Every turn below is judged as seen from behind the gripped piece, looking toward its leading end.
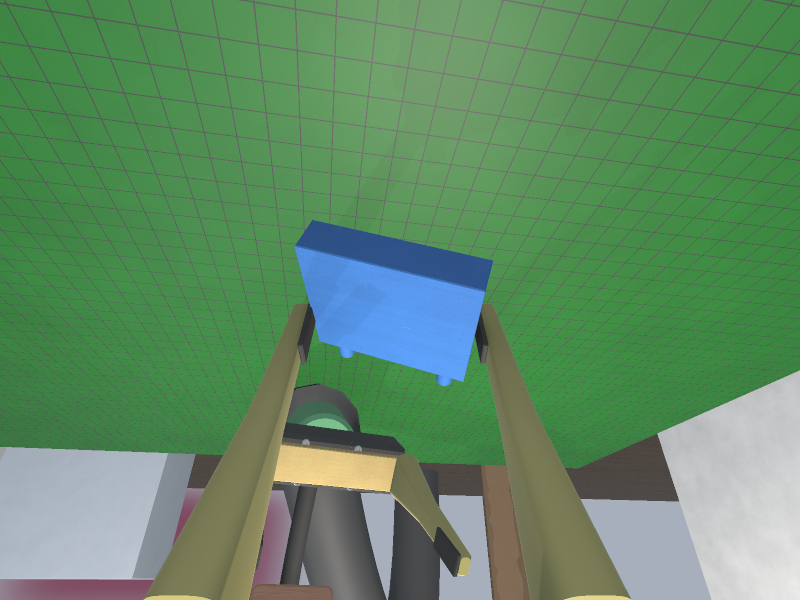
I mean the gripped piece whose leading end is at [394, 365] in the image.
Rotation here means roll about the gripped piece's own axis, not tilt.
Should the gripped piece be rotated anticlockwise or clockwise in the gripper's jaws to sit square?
Anticlockwise
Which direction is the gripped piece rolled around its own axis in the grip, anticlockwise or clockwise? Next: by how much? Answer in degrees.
Clockwise, 18°
